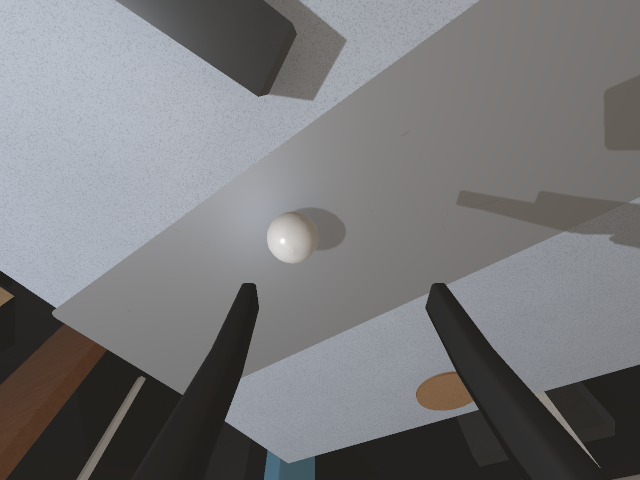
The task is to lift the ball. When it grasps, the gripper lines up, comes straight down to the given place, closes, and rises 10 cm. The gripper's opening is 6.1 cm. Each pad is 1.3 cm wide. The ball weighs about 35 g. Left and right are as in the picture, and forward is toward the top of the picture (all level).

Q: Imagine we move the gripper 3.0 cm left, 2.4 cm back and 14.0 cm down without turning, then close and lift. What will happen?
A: The fingers miss it, and close on air.
